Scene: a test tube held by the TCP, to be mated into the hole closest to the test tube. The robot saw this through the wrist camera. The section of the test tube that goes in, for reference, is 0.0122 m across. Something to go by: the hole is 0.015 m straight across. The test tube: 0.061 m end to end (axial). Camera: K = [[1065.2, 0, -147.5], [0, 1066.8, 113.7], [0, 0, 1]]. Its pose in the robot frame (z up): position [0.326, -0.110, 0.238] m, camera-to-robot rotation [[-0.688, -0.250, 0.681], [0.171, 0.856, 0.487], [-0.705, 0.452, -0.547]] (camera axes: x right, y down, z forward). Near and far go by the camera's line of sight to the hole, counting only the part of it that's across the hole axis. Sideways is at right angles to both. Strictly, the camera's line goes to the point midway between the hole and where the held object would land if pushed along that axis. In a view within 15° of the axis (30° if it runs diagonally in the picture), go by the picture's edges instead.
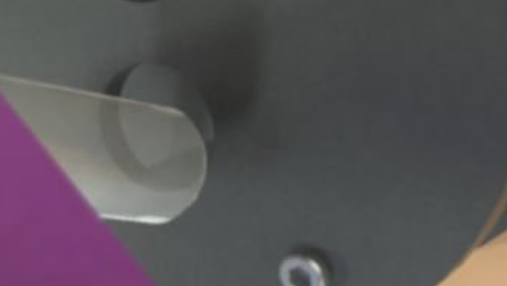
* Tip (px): (164, 165)
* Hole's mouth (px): (154, 128)
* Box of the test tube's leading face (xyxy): [126, 114, 206, 217]
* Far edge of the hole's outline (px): (106, 149)
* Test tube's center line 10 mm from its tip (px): (94, 154)
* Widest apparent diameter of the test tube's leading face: 104 px
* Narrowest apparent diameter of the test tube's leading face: 78 px
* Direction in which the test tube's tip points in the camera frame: [0.86, 0.13, 0.50]
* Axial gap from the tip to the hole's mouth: 6.3 mm
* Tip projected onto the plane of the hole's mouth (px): (198, 150)
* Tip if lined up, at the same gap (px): (119, 142)

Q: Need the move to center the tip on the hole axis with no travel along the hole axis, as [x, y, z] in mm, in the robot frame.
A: [5.8, -0.8, -0.5]

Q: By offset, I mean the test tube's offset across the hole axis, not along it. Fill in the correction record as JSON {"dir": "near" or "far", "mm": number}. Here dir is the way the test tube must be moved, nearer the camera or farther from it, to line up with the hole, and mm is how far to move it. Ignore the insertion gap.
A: {"dir": "far", "mm": 4.1}

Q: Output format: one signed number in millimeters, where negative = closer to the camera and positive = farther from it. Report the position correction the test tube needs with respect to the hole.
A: 4.1

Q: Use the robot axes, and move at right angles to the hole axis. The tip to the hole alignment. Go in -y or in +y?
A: -y

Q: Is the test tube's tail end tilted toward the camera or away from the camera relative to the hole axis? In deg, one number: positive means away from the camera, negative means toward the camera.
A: 1

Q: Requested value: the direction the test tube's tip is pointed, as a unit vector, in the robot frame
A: [-0.28, 0.50, -0.82]

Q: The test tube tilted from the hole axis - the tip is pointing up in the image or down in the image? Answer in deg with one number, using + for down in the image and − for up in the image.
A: 23

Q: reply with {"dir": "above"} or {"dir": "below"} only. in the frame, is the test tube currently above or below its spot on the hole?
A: {"dir": "below"}

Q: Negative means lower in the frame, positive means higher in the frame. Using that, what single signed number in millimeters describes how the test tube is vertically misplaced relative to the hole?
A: -4.2 mm

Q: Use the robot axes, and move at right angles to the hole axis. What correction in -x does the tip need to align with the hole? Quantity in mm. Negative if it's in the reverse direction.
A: -5.8
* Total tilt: 23°
